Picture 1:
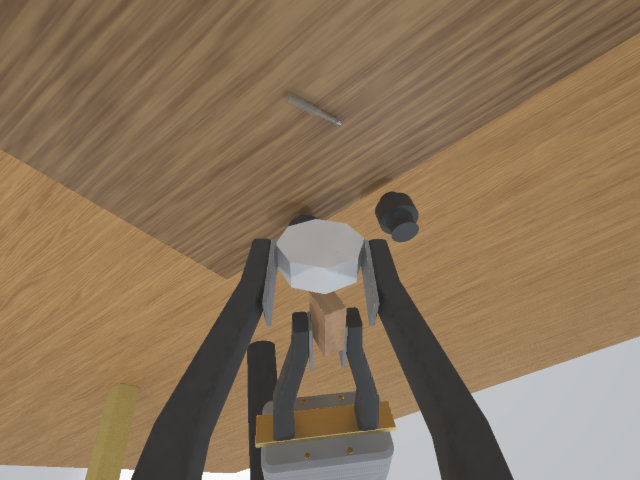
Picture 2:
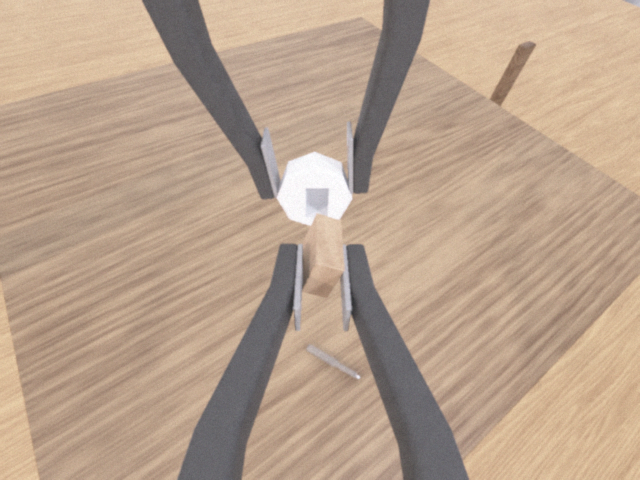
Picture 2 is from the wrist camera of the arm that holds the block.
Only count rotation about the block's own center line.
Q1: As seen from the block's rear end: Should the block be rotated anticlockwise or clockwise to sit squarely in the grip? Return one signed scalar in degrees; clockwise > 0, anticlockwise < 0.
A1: -20
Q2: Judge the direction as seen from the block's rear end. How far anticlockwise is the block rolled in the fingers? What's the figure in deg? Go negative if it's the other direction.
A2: -20
